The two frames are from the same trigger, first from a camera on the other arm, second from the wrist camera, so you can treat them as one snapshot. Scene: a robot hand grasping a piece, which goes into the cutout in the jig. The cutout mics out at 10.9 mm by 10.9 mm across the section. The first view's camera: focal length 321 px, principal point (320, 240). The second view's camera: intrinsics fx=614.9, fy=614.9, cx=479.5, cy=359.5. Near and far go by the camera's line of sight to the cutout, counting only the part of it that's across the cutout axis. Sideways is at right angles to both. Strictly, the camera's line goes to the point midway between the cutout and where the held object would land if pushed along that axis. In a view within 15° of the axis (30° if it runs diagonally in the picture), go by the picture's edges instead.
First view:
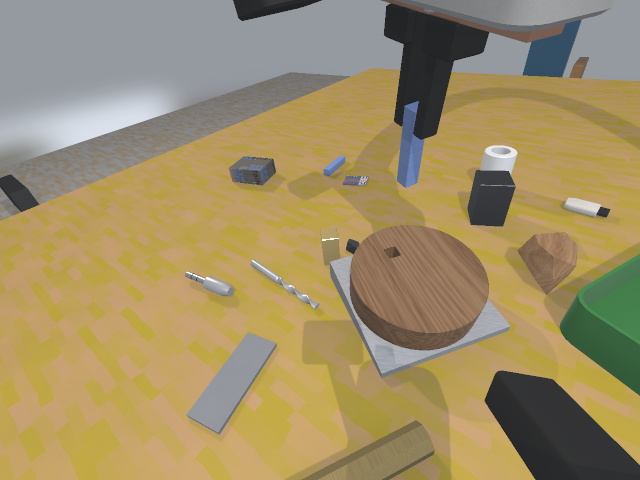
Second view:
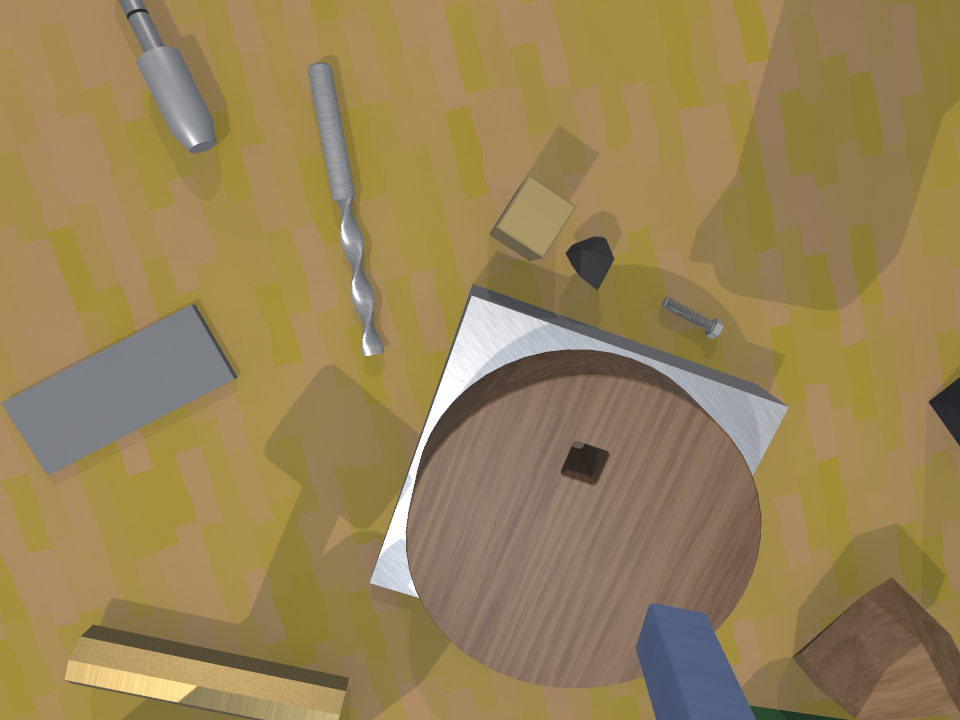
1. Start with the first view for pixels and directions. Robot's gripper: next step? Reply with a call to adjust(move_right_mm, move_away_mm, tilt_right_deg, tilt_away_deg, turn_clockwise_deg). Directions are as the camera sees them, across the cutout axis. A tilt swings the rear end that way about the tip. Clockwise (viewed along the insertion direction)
adjust(-1.3, -3.3, 2, 1, 9)
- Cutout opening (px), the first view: (392, 252)
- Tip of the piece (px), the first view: (406, 181)
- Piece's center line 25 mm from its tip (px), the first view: (411, 148)
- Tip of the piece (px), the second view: (671, 633)
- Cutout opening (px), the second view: (585, 463)
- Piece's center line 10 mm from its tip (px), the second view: (687, 676)
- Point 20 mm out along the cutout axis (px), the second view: (598, 498)
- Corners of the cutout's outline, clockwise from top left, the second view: (574, 440), (610, 452), (595, 486), (560, 474)
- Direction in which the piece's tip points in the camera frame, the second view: [0.04, -0.26, 0.97]
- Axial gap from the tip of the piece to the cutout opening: 68.7 mm
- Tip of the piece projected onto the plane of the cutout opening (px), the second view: (597, 460)
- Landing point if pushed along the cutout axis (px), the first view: (394, 249)
